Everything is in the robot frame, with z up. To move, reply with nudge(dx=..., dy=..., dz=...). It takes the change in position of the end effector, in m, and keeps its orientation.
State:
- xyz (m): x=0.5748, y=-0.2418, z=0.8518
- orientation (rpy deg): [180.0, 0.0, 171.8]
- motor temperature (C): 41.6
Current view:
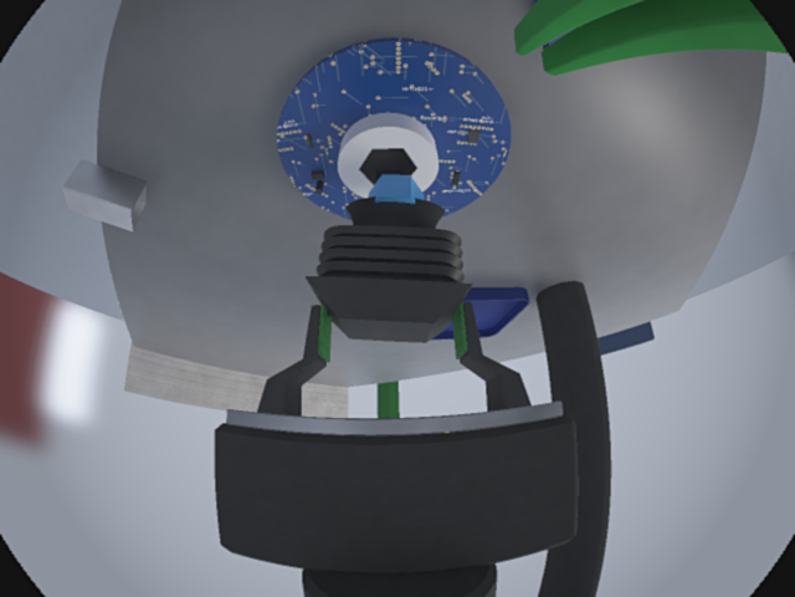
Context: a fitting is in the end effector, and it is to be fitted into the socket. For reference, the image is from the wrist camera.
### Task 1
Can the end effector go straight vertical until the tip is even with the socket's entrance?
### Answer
nudge(dx=0.0000, dy=0.0000, dz=-0.0117)
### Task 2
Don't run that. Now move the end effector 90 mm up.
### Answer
nudge(dx=0.0000, dy=0.0000, dz=0.0900)
